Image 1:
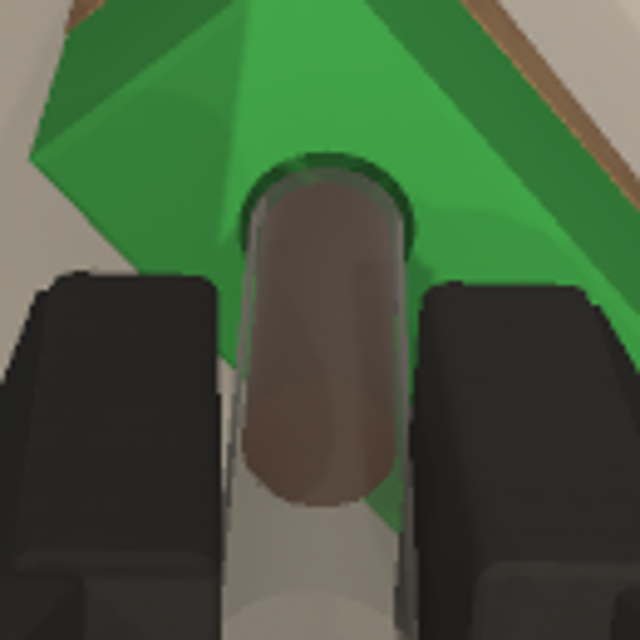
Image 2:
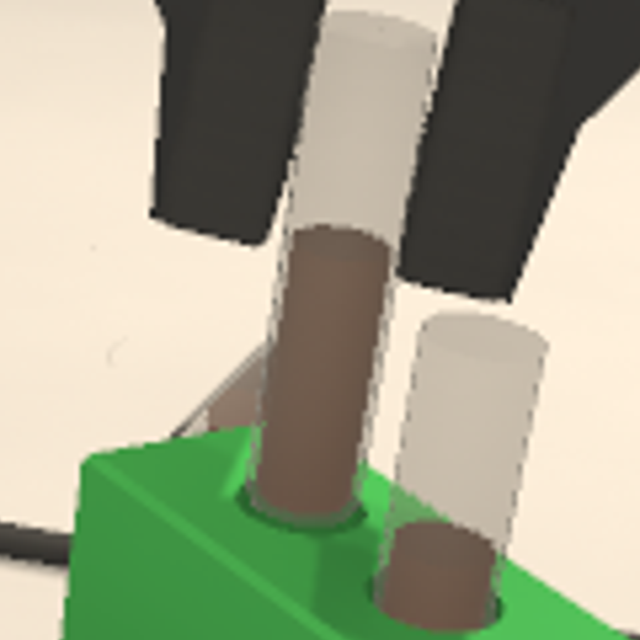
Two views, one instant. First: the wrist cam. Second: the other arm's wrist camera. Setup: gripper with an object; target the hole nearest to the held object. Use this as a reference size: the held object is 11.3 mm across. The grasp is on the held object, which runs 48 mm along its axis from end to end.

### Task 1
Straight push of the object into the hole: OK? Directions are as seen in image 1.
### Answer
Yes. It's lined up and straight, so slide it straight in.
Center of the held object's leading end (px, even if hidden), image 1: (326, 229)
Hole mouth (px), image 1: (326, 230)
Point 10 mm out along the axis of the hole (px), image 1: (324, 301)
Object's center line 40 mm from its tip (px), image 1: (314, 581)
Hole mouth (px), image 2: (301, 504)
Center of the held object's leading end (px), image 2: (301, 502)
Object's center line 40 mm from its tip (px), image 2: (363, 110)
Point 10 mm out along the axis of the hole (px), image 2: (316, 411)
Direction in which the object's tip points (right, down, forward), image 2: [-0.15, 0.90, 0.41]
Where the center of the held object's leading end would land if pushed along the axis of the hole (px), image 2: (301, 503)
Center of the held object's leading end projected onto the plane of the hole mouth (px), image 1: (326, 227)
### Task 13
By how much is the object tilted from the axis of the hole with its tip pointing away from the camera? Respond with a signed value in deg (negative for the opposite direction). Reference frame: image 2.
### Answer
0
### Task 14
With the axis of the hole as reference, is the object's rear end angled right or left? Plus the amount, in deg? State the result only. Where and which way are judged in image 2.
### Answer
0°
